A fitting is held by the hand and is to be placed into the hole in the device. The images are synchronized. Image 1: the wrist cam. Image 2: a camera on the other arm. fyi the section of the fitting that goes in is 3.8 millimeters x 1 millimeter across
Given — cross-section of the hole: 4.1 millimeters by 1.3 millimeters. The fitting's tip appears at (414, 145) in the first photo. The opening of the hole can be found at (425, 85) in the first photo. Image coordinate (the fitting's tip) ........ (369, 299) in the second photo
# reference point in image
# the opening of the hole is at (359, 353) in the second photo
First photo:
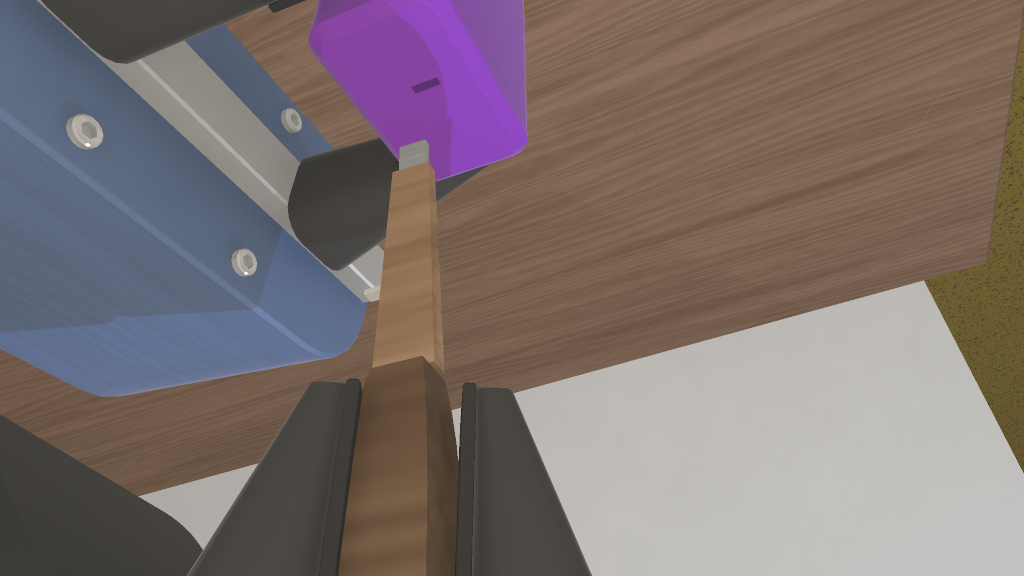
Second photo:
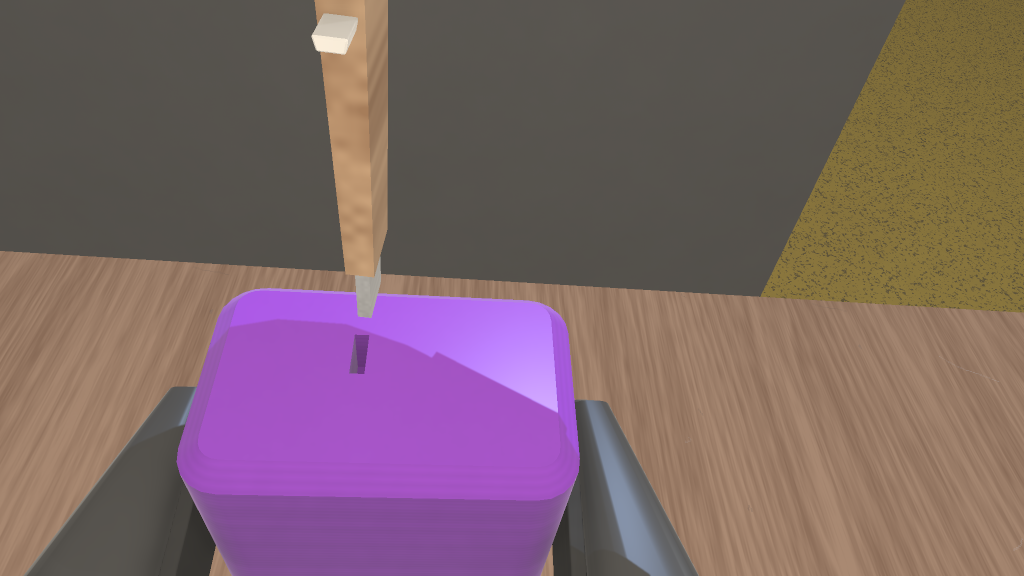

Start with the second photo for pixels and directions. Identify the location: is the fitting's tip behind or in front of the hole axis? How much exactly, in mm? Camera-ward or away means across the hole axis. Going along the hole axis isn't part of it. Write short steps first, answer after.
The second photo: tip at (369, 299), hole at (359, 353)
The first photo: tip at (414, 145), hole at (425, 85)
Let g be the gap along the axis, d the offset away from the second photo's camera, and s the offset to the right in the second photo
s ≈ 1.2 mm
In the second photo it looks 4.0 mm out along the axis: 0.58 g + 0.81 d - 0.01 s = 4.0
In the first photo it looks 8.0 mm out along the axis: 0.63 g - 0.54 d + 0.56 s = 8.0
Solving: g = 9.8 mm, d = -2.1 mm
Answer: In front, 2.1 mm

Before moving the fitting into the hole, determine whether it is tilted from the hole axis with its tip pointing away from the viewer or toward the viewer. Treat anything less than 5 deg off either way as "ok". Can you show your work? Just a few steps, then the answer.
If it were straight, the fitting would be seen about 40° from end-on
It's seen about 43° from end-on
Its rear end leans 43 - 40 = 3° away from the viewer, so its tip points toward the viewer
Answer: ok

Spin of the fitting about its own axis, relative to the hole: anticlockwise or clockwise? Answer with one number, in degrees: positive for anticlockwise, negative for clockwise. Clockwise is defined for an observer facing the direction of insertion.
-5

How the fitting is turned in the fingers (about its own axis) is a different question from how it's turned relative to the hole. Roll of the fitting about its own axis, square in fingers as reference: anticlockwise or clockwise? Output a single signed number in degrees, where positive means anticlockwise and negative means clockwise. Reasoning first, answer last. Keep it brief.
Across its tip, its midline runs from (363, 298) to (376, 300)
Square in the fingers, that would run from (364, 296) to (375, 302)
So it's rolled about 24° anticlockwise
Answer: 24
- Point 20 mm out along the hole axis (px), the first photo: (415, 190)
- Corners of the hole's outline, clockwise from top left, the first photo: (410, 87), (436, 77), (441, 83), (415, 93)
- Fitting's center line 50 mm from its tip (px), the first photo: (404, 509)
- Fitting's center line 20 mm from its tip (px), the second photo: (357, 55)
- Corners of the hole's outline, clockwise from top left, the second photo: (354, 334), (369, 335), (364, 373), (349, 373)
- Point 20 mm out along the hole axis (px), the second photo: (343, 178)
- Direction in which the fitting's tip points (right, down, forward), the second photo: [-0.11, 0.70, 0.71]
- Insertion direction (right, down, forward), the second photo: [-0.11, 0.65, 0.75]
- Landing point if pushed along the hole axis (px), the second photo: (374, 372)
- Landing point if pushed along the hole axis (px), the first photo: (419, 97)

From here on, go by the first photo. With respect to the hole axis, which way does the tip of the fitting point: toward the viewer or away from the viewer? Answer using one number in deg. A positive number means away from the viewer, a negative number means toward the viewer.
2

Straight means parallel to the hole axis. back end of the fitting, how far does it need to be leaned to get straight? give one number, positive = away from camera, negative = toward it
+2°

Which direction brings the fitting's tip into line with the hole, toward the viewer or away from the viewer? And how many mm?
Toward, 2.3 mm

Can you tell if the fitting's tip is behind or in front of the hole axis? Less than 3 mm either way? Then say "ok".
ok
